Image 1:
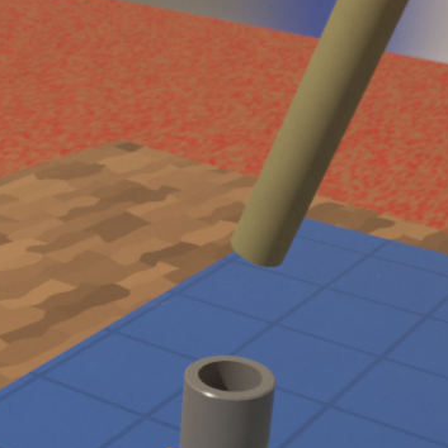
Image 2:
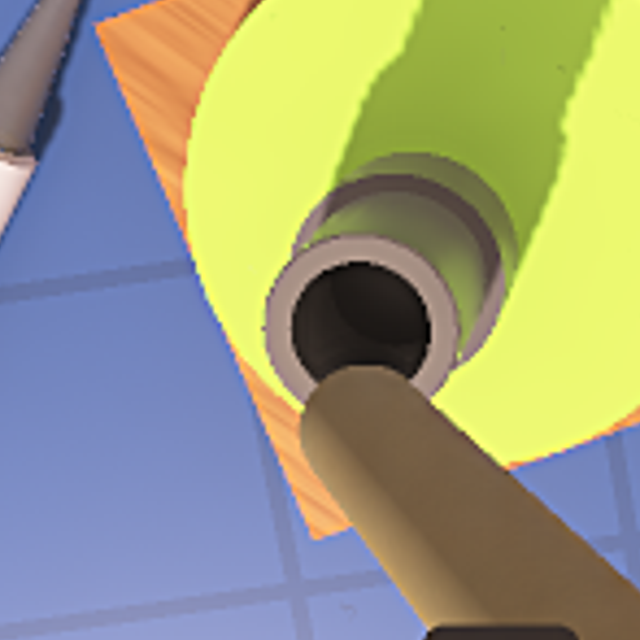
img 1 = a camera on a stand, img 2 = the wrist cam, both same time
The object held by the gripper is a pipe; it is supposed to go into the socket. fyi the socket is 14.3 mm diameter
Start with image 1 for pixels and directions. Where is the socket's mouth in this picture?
(230, 375)
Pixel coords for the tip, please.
(257, 250)
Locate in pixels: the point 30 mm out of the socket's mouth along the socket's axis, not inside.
(241, 250)
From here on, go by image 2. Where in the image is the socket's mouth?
(360, 330)
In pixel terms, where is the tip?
(364, 428)
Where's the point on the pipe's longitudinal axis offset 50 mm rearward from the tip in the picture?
(480, 558)
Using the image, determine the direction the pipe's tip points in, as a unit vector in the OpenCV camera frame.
[-0.31, -0.12, 0.94]
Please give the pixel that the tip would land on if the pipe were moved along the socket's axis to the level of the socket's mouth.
(413, 346)
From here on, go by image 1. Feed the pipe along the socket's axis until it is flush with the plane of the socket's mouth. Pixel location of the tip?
(244, 386)
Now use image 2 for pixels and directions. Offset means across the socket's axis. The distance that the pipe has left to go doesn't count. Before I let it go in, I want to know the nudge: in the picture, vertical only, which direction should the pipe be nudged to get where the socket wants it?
Up
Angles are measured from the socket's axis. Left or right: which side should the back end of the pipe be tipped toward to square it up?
Left
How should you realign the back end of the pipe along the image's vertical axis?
Tilt it down
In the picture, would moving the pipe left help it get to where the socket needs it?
Yes
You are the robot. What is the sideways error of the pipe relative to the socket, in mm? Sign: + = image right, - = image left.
+5 mm
